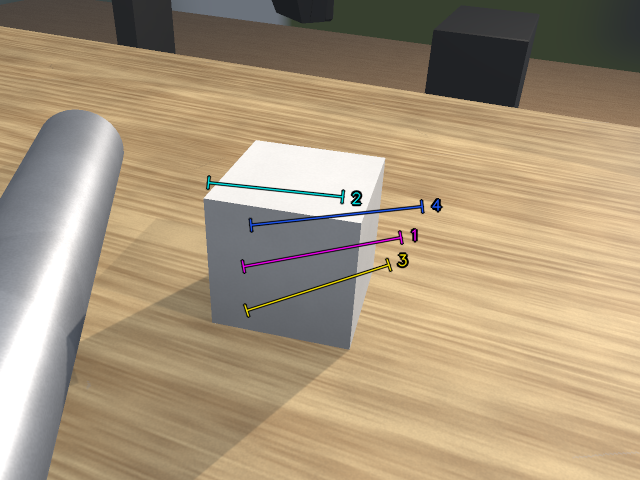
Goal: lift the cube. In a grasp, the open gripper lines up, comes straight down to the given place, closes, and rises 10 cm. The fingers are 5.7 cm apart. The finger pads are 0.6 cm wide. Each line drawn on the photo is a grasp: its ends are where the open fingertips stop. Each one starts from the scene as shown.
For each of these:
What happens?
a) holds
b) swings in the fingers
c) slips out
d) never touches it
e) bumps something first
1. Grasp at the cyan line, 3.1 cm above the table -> e
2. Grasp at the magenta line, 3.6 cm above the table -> c
